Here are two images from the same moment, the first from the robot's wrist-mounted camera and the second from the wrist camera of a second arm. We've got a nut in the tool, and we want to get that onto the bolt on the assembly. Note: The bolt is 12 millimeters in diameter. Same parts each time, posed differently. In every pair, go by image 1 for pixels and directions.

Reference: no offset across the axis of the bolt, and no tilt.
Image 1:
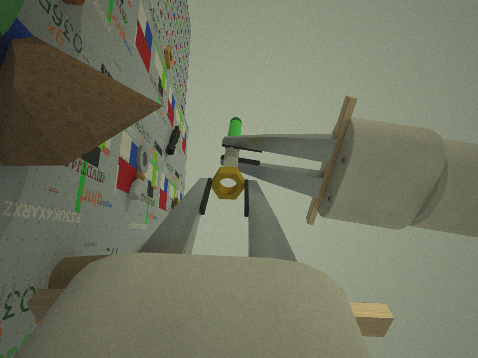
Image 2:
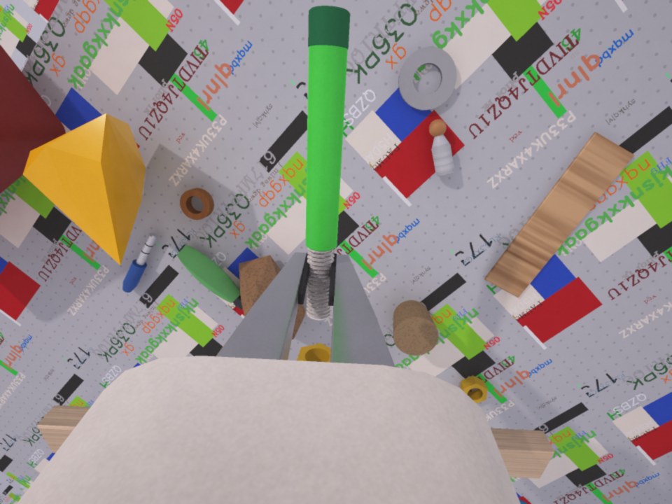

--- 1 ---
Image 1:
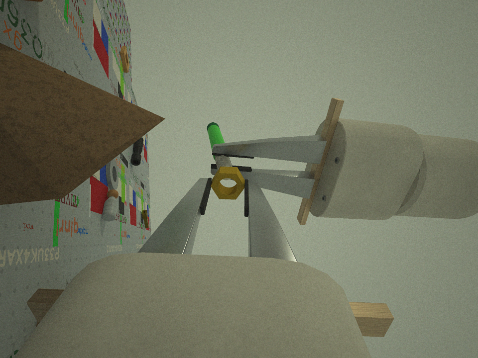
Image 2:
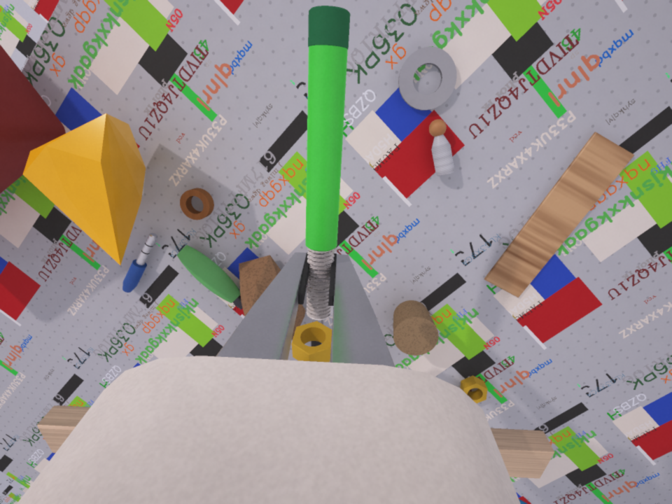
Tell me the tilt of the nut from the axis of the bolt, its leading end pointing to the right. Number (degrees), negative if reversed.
+11
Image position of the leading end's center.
(228, 179)
